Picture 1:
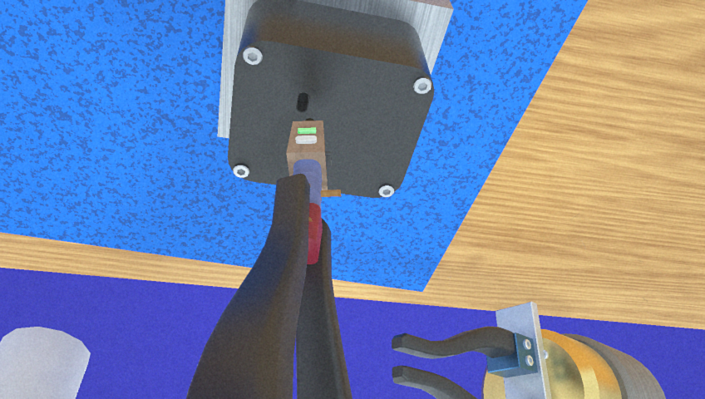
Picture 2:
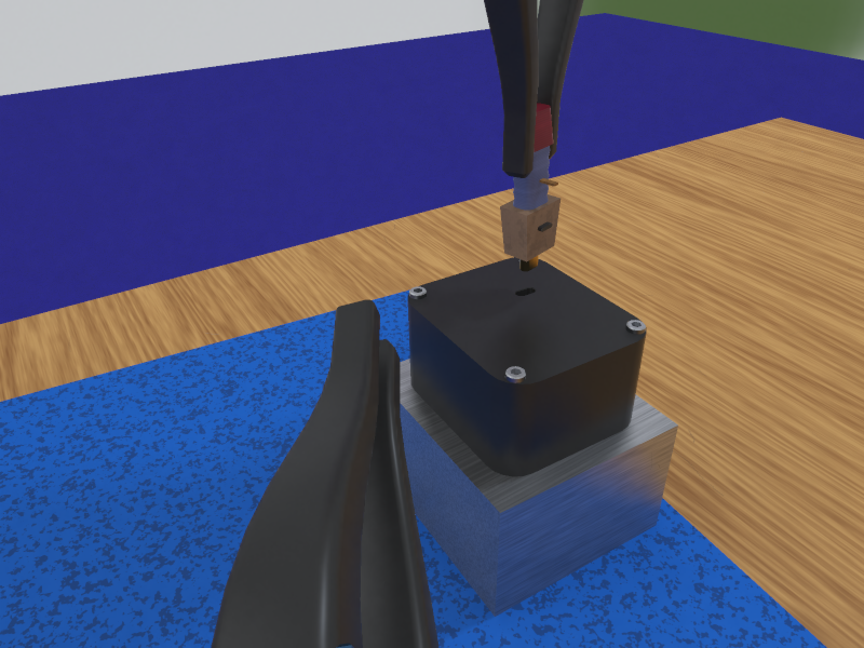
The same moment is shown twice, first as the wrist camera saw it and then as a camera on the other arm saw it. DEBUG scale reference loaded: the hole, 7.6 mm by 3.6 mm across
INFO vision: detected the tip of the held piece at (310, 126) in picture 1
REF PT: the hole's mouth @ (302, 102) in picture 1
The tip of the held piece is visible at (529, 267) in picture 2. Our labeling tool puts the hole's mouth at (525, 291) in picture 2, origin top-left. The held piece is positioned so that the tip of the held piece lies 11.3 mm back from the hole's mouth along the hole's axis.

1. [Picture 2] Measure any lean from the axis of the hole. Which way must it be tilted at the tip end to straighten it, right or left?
left
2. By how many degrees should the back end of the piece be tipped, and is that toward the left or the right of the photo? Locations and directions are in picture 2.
2°, toward the right.
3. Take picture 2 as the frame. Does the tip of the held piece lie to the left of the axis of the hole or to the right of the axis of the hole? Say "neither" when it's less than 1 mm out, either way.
neither
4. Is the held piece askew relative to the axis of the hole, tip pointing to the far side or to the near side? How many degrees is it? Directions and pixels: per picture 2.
far side, 1°
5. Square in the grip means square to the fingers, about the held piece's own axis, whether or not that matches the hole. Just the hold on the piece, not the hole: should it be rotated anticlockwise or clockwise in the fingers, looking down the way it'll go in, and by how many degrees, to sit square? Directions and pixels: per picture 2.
Anticlockwise, 15°
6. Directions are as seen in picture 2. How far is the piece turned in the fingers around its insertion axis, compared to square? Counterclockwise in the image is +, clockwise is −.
-15°
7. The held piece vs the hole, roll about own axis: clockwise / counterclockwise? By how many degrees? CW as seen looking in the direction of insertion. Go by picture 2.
counterclockwise, 13°
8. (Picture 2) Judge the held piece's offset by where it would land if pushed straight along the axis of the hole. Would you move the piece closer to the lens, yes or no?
No
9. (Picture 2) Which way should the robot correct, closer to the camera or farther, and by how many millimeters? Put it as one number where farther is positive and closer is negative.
+3.4 mm
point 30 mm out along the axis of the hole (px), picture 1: (300, 156)
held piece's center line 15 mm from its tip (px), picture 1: (308, 156)
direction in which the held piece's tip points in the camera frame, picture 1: [-0.02, -0.70, 0.71]
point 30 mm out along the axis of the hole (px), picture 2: (530, 211)
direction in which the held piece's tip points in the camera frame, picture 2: [0.05, 0.84, 0.55]
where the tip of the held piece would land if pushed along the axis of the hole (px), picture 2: (527, 296)
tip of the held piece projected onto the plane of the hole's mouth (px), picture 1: (310, 108)
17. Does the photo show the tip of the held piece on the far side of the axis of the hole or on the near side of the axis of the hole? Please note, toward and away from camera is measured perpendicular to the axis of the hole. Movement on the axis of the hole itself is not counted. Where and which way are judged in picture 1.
far side
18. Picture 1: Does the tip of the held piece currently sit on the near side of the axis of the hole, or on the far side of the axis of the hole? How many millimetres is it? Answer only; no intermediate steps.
far side, 2.0 mm
